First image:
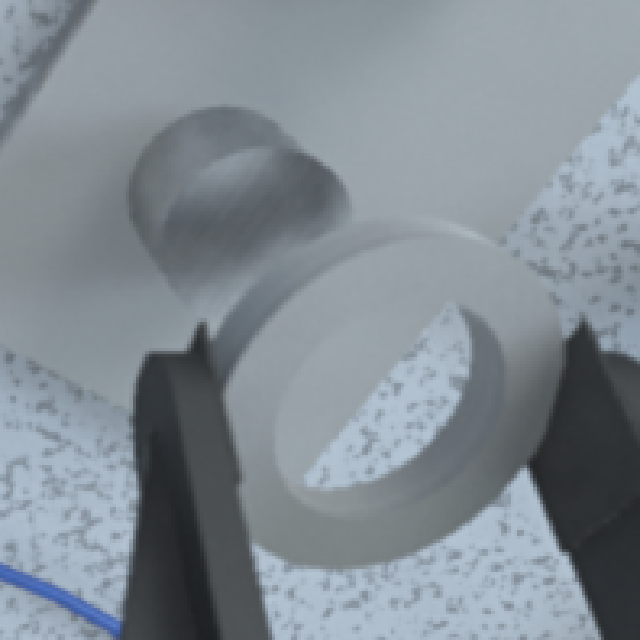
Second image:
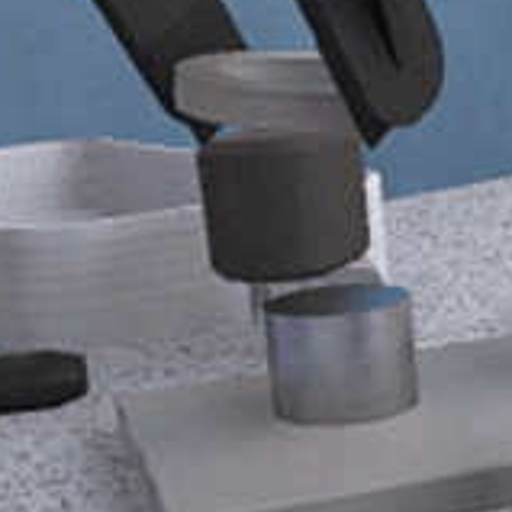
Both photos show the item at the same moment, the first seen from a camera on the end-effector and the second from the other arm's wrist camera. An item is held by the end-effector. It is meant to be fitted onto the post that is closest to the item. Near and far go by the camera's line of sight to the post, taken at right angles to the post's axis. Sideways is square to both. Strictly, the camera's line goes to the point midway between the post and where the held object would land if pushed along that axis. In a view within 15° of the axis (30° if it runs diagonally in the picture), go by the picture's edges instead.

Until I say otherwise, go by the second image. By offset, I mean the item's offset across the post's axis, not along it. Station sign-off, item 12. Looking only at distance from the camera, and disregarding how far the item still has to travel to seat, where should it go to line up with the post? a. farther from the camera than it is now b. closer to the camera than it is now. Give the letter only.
a
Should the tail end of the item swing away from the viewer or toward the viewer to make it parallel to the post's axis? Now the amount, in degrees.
Away, 7 degrees
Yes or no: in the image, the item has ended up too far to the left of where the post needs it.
Yes
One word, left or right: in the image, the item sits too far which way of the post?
left
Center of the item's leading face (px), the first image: [359, 385]
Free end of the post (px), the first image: [257, 240]
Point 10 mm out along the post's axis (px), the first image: [285, 272]
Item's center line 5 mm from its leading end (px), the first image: [388, 410]
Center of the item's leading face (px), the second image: [303, 108]
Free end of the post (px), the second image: [336, 299]
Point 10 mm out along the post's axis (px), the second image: [330, 238]
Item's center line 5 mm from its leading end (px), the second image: [303, 74]
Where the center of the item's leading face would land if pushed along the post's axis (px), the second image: [323, 304]
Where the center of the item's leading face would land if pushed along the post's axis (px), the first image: [260, 266]
